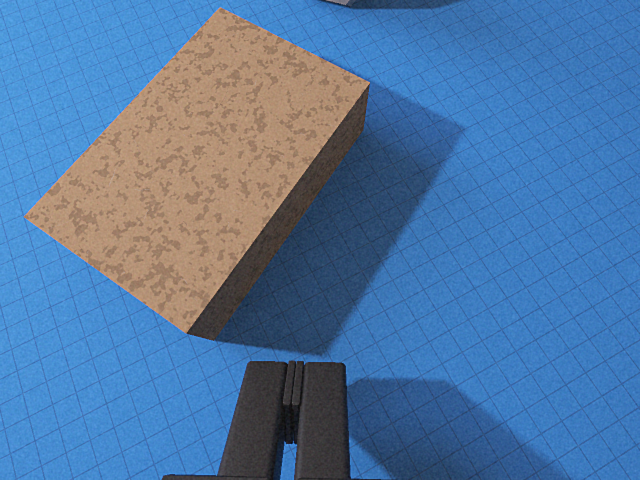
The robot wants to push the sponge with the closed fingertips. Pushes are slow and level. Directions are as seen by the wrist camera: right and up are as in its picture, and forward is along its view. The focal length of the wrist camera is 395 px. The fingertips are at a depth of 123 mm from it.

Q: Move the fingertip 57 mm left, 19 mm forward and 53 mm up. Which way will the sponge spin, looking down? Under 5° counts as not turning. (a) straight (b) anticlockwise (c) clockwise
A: c

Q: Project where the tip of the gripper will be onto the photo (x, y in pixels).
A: (140, 213)
